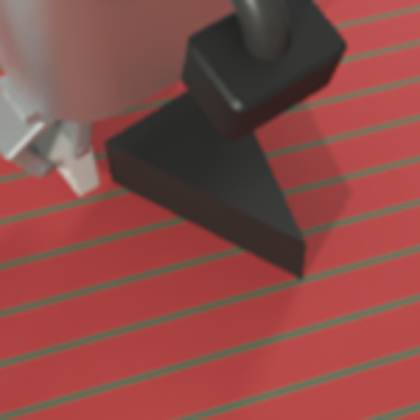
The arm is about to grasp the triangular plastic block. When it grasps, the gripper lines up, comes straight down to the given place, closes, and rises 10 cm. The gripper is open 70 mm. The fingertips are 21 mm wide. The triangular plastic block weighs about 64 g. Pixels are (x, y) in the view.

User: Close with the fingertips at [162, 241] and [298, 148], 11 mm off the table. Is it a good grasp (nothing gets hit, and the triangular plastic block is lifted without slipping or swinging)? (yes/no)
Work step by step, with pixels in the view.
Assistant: Way in: clear.
The fingers overlap it by 16 mm from their tips.
Width at the pads: 36 mm
Once gripped, the pads press on it about 20° from head-on.
Weight: about 64 g
Center of mass: [210, 167], 14 mm horizontally from the middle of where it's gripped
The pads can hold that.
Answer: yes
